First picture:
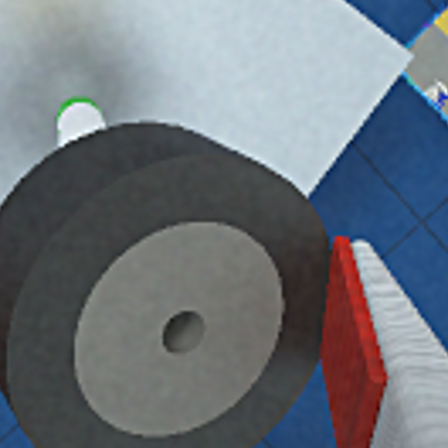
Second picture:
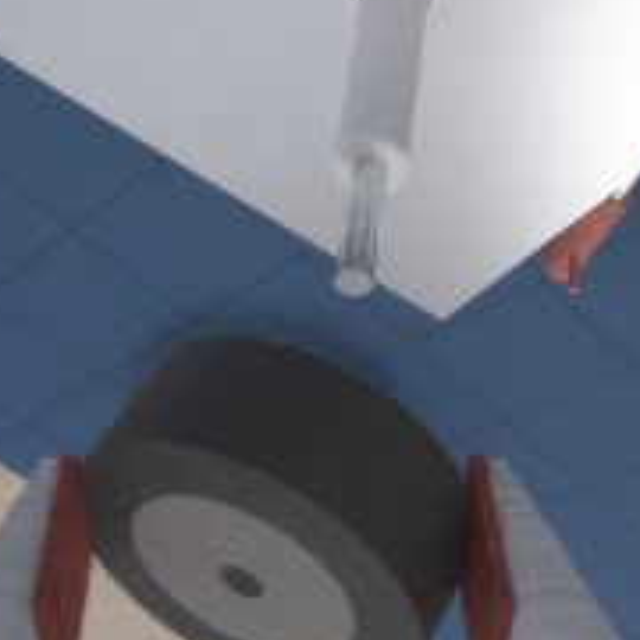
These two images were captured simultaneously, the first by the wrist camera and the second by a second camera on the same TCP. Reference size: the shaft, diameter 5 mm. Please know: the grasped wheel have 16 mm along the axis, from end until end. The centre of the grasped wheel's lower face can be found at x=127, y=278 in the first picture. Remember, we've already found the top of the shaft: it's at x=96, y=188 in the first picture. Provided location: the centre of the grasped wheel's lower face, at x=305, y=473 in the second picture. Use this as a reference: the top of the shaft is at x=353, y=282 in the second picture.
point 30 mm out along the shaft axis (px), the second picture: x=325, y=476
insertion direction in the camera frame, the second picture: [0.14, -0.86, 0.49]
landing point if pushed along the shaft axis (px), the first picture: x=108, y=210
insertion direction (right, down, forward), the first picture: [-0.09, -0.28, 0.96]

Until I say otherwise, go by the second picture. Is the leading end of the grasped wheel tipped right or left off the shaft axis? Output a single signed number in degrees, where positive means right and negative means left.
18

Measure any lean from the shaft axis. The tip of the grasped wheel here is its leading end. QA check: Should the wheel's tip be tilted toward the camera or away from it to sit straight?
The tip should be tilted 2° toward the camera.

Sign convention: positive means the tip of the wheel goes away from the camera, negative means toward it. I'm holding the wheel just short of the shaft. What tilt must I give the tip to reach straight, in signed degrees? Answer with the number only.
-2

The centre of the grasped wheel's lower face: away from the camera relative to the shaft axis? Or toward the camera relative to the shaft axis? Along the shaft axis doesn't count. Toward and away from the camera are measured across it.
toward

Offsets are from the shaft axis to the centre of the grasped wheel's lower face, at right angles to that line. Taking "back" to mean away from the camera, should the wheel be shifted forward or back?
back
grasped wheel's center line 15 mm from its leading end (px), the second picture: x=244, y=575
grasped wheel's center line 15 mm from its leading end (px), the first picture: x=179, y=329
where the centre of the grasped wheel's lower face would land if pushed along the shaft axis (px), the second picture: x=338, y=260
